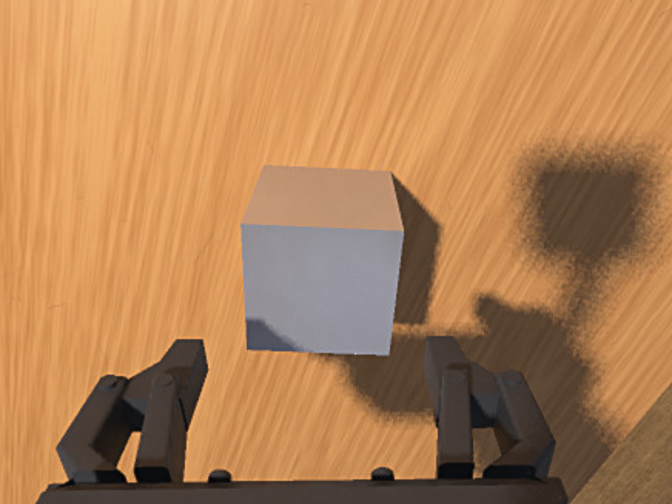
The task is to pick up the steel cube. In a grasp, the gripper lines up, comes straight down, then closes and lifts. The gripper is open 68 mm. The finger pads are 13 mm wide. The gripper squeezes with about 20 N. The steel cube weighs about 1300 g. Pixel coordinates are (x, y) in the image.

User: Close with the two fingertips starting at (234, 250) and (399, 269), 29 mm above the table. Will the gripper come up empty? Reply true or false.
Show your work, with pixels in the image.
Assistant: Way in: clear.
The fingers overlap it by 26 mm from their tips.
Width at the pads: 57 mm
Once gripped, the pads press on it about 10° from head-on.
Weight: about 1300 g
Center of mass: (323, 255), 2 mm horizontally from the middle of where it's gripped
The pads can hold that.
Answer: false
